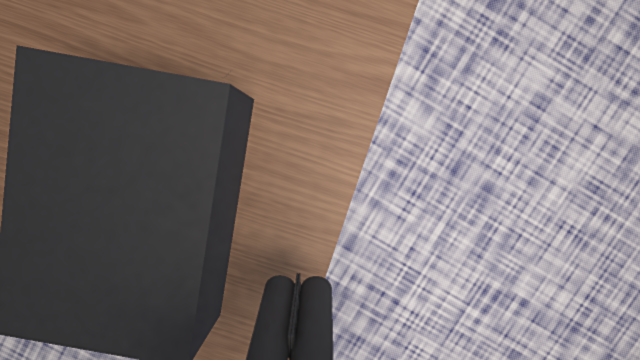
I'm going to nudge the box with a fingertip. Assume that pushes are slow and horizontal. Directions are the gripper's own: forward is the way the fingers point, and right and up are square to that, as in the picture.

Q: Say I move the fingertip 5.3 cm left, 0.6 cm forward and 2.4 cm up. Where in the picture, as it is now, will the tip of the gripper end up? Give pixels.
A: (169, 227)

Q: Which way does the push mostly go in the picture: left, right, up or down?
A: left

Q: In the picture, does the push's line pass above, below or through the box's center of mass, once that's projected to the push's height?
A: Through it

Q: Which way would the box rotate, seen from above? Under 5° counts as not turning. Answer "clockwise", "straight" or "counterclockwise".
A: straight

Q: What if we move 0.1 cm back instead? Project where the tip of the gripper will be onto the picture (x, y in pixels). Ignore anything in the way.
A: (299, 289)

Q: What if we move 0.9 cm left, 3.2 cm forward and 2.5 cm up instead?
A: (283, 201)

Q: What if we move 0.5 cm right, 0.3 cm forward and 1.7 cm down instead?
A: (310, 316)

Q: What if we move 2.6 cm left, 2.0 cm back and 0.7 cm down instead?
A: (223, 338)
